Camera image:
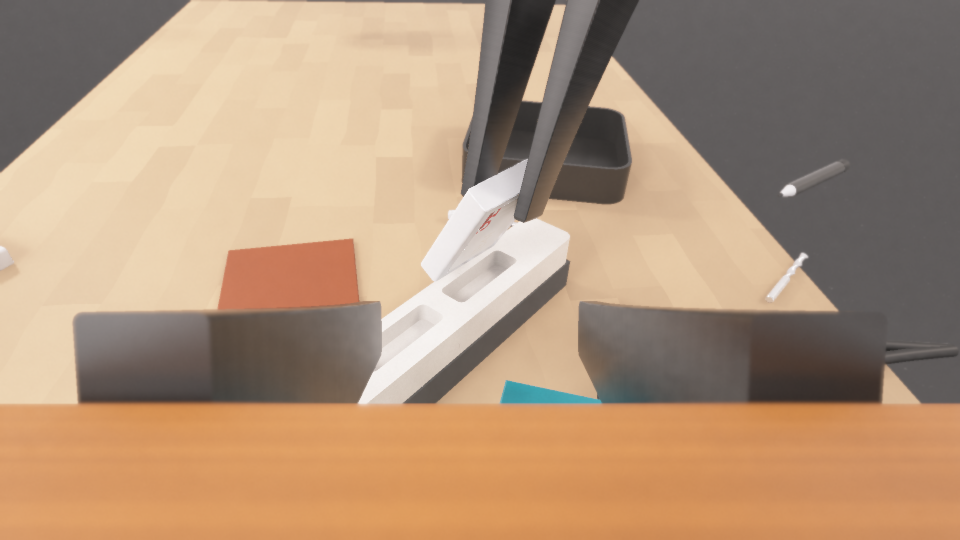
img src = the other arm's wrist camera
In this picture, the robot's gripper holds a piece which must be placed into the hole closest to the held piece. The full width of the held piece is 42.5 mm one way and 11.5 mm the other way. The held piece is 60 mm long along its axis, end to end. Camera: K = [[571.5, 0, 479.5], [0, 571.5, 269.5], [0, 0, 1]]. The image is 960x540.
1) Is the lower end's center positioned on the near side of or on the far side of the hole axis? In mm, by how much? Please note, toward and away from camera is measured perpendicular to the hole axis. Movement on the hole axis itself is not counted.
0.9 mm to the near side

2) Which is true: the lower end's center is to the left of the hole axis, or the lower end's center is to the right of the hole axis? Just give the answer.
left

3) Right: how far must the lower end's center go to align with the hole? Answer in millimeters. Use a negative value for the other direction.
10.9

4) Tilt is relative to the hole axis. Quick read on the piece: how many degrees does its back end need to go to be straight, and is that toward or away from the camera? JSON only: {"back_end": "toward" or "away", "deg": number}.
{"back_end": "away", "deg": 21}

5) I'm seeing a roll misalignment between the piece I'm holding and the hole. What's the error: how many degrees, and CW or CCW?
4° CW

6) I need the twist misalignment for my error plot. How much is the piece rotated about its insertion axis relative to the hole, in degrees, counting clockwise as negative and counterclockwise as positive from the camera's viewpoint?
-4°

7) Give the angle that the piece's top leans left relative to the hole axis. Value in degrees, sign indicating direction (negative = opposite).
-21

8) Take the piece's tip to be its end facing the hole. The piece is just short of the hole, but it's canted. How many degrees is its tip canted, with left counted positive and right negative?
+21°

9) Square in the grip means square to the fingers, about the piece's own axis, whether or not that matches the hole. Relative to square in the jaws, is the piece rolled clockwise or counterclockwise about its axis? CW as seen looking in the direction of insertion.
clockwise
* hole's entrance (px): [480, 274]
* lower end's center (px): [459, 254]
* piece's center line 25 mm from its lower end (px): [478, 227]
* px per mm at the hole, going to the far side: 1.3
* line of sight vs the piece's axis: 37°
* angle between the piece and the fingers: 37°
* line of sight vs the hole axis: 51°
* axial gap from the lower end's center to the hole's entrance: 13.2 mm
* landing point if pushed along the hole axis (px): [458, 275]
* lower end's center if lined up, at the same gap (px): [481, 253]
